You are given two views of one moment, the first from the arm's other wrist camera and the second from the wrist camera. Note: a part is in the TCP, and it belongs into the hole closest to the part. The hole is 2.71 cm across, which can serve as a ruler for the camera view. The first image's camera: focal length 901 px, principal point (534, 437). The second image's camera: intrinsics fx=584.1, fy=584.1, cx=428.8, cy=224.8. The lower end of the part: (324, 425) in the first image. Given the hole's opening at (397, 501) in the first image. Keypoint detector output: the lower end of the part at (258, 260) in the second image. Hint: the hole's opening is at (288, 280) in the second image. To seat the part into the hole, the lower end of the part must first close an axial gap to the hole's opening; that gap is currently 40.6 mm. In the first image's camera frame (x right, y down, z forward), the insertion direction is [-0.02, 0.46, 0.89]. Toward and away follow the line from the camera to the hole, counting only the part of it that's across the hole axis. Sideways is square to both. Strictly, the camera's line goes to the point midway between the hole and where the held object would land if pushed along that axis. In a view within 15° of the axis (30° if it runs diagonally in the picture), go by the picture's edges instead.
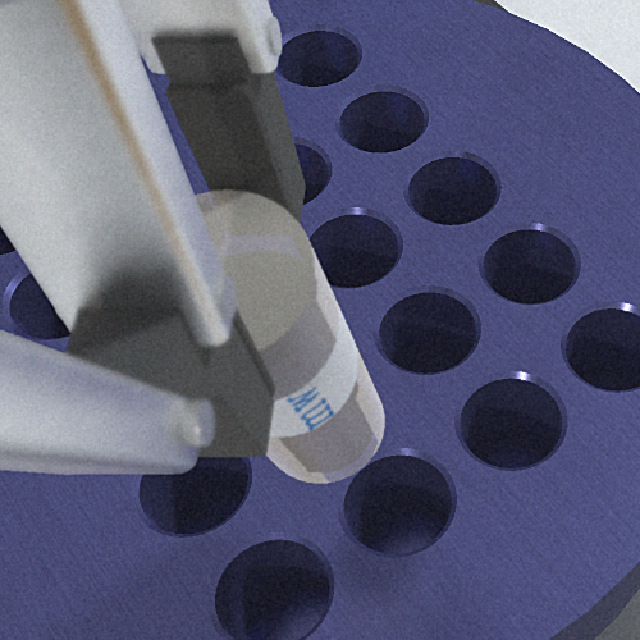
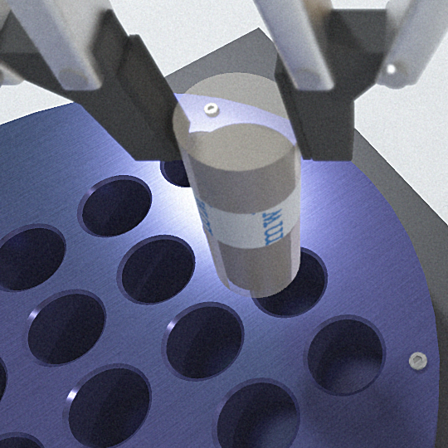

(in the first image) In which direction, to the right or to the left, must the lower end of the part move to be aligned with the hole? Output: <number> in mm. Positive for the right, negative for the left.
10
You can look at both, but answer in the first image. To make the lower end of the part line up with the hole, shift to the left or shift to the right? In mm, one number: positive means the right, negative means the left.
10
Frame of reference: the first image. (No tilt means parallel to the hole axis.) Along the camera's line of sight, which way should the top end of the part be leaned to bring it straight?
Away from the camera
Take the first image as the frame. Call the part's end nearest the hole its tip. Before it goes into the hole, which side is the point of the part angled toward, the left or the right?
It's angled toward the right.
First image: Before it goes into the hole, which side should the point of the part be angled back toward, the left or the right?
It should be angled back toward the left.
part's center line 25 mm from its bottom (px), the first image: (297, 385)
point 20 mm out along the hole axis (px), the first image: (387, 466)
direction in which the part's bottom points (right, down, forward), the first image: [-0.02, 0.28, 0.96]
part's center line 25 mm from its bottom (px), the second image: (253, 222)
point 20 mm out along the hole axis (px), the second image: (276, 258)
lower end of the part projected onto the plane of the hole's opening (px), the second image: (286, 307)
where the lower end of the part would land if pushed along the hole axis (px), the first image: (354, 502)
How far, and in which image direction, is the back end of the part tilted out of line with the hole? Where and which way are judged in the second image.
9.3° to the right
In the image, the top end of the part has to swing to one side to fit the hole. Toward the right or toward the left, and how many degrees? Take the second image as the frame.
Toward the left, 9.3°
